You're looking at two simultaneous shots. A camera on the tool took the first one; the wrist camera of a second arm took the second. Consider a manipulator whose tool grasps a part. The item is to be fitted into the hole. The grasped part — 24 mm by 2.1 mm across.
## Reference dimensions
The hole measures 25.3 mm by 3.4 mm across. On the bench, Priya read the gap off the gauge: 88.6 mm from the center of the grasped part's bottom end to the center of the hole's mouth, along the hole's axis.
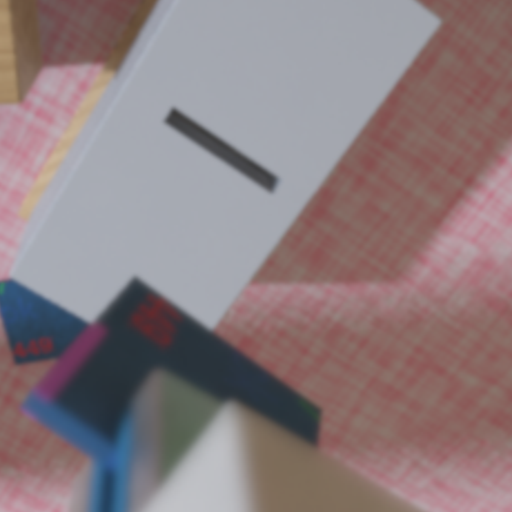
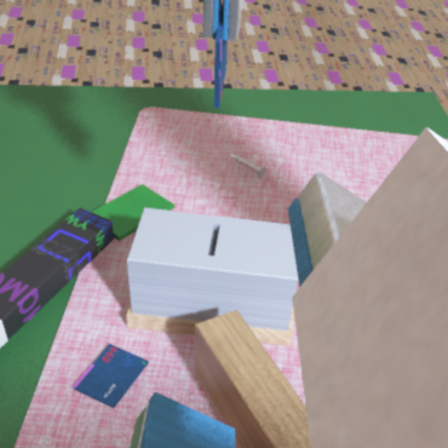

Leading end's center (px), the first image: (224, 349)
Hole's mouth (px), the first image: (224, 151)
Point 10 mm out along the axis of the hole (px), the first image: (227, 166)
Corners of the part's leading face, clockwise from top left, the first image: (135, 274), (322, 408), (310, 422), (124, 290)
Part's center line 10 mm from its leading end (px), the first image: (209, 384)
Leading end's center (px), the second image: (220, 87)
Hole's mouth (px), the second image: (214, 239)
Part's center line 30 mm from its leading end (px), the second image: (221, 24)
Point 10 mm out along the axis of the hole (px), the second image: (214, 224)
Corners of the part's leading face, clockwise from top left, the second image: (221, 67), (226, 68), (219, 108), (214, 108)
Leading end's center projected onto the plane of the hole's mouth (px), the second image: (213, 247)
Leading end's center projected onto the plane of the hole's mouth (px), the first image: (195, 135)
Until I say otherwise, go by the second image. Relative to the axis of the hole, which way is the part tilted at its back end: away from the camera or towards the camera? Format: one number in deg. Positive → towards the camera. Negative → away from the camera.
+14
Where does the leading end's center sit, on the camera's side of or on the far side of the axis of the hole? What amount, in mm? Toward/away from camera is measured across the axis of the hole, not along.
Camera's side, 6.3 mm
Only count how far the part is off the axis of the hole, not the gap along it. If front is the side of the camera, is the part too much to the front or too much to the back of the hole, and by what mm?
Too much to the front, 6.3 mm.
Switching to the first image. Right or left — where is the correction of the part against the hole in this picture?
Right
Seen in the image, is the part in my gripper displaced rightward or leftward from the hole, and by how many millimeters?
Leftward, 5.5 mm
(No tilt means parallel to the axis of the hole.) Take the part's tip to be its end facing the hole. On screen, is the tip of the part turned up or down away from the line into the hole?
down
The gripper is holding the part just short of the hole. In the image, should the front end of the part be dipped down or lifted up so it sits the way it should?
up
